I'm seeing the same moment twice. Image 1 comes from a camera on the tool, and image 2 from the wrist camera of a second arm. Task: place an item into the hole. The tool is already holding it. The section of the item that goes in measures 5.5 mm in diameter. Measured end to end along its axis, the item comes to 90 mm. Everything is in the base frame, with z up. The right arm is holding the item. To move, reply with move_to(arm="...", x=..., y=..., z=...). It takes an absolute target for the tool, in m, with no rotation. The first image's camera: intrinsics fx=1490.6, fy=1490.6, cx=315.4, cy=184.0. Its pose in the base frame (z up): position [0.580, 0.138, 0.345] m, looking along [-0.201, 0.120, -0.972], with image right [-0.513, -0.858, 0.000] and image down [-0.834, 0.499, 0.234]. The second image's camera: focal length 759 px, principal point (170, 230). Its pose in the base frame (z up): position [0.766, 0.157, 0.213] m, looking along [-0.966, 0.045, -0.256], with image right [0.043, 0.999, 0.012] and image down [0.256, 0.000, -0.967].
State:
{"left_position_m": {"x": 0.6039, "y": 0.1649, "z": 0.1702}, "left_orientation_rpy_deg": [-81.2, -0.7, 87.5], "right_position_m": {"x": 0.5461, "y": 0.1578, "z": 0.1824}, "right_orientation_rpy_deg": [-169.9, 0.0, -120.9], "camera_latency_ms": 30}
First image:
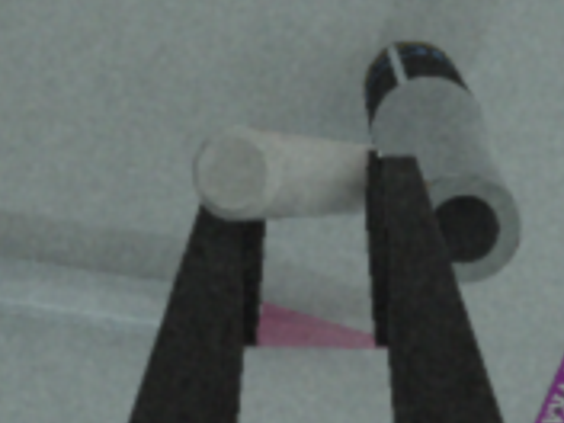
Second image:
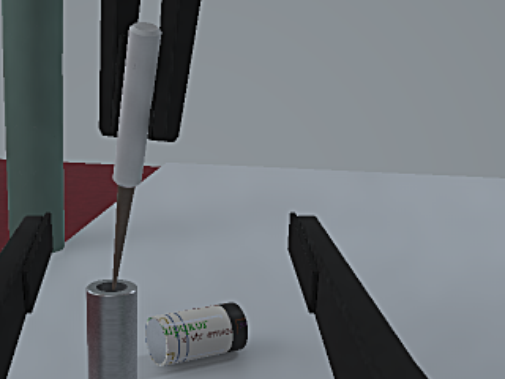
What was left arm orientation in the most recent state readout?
[-81.2, -0.7, 87.5]
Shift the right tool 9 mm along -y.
move_to(arm="right", x=0.5461, y=0.1488, z=0.1824)
